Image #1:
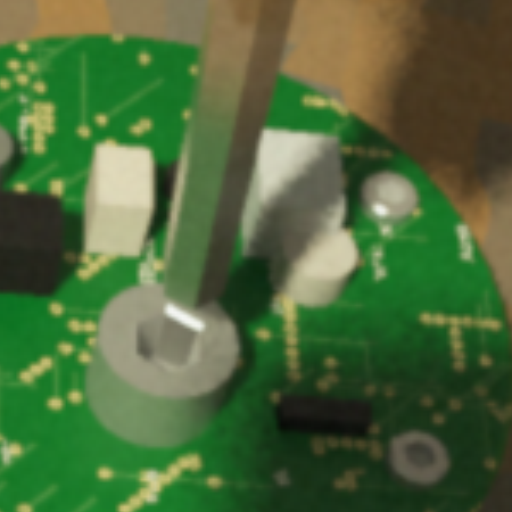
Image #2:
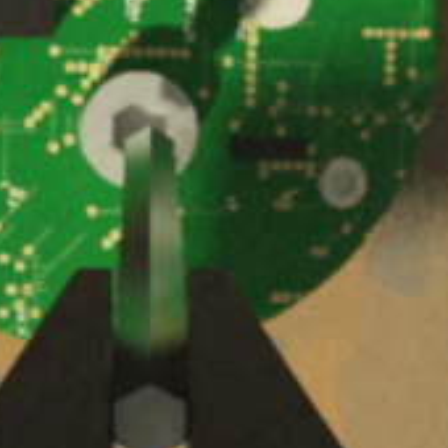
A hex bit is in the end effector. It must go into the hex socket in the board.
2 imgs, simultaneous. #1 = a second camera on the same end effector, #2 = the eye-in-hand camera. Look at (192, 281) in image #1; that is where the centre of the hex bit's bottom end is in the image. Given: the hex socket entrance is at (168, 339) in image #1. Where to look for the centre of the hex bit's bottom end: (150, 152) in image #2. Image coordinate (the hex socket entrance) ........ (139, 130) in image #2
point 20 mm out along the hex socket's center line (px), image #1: (212, 200)
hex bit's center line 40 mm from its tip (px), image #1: (247, 19)
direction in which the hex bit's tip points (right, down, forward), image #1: [0.00, 0.31, 0.95]
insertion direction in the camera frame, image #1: [-0.11, 0.49, 0.86]
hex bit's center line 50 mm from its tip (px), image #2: (150, 326)
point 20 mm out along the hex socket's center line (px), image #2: (160, 141)
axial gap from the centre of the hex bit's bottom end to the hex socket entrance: 11.0 mm
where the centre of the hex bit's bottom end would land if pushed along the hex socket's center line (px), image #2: (139, 146)
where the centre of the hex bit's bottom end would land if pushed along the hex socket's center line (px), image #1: (169, 354)

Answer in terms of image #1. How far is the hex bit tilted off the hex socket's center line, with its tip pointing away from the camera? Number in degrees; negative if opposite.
13

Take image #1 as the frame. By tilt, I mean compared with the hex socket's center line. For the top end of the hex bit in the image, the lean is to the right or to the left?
left

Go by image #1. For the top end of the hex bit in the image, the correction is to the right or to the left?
right

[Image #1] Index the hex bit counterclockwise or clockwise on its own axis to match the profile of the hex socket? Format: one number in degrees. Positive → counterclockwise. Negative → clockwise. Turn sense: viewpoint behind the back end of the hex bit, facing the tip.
-2

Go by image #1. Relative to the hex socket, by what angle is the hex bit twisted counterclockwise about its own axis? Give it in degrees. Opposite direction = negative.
2

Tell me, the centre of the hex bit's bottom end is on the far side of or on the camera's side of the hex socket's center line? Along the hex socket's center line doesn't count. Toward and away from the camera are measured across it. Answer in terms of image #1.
camera's side

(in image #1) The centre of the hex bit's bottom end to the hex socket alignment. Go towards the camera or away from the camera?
away
